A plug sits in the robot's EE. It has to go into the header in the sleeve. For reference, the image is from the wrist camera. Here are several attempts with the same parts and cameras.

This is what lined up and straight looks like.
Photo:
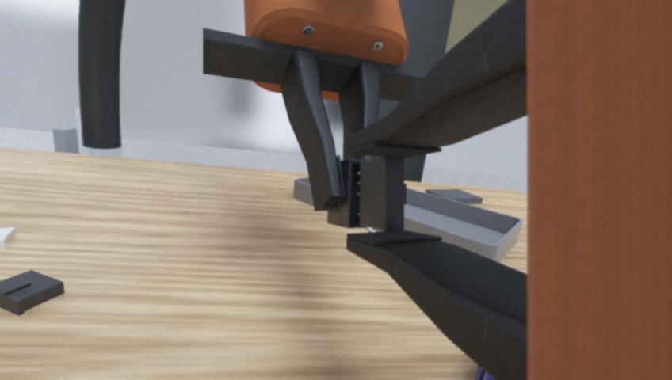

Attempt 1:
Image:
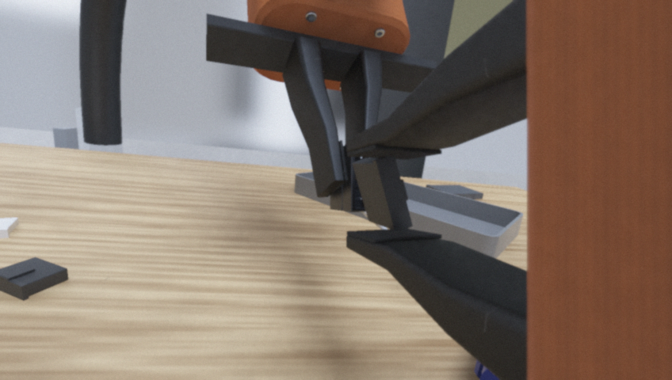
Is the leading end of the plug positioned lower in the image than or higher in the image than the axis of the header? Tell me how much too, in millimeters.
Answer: lower, 5 mm
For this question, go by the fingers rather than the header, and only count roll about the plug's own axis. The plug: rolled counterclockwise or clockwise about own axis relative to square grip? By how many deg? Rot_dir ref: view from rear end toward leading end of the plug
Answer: counterclockwise, 20 degrees
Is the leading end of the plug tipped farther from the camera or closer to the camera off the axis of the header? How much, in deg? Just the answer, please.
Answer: farther, 1 degree
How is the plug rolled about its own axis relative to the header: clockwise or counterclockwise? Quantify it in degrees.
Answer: counterclockwise, 20 degrees
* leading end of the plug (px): (367, 190)
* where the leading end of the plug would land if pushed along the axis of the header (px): (360, 190)

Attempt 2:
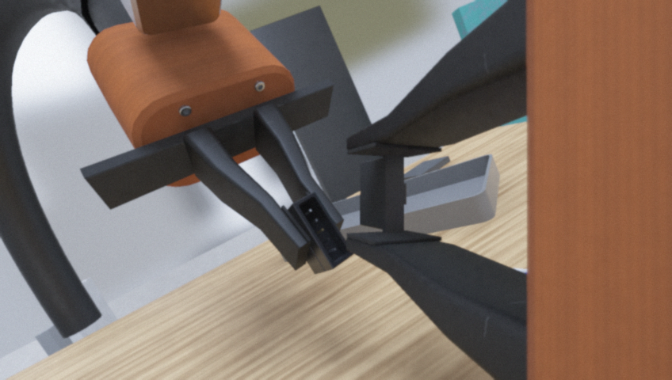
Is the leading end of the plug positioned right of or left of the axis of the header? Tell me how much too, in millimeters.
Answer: right, 16 mm
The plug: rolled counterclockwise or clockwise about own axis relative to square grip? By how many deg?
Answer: 0 degrees
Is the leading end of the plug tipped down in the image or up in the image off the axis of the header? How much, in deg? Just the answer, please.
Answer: up, 18 degrees
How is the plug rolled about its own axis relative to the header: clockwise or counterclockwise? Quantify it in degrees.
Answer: clockwise, 28 degrees
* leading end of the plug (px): (367, 193)
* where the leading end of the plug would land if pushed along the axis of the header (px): (363, 196)

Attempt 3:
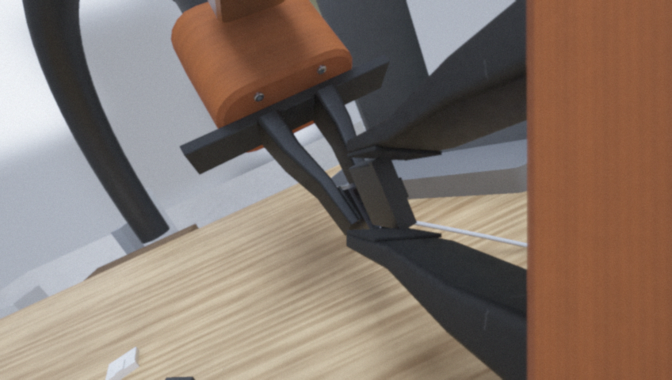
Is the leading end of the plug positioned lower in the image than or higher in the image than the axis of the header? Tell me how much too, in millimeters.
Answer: higher, 7 mm
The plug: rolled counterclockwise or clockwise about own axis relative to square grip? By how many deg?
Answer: counterclockwise, 26 degrees
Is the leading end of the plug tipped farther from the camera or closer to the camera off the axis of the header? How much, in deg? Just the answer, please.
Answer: closer, 8 degrees
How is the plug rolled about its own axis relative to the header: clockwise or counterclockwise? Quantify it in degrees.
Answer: clockwise, 2 degrees
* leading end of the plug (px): (367, 193)
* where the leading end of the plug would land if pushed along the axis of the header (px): (354, 196)

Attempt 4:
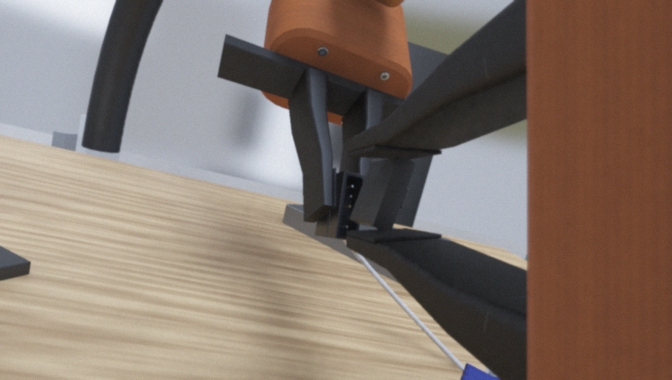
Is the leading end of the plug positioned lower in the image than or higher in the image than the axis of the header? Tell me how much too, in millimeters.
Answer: higher, 4 mm
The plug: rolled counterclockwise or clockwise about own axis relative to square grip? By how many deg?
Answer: clockwise, 23 degrees
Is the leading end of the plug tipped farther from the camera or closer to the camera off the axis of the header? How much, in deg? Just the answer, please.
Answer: farther, 2 degrees
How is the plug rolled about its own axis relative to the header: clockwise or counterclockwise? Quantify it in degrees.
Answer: clockwise, 13 degrees
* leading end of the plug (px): (367, 193)
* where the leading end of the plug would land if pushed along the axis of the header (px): (356, 194)
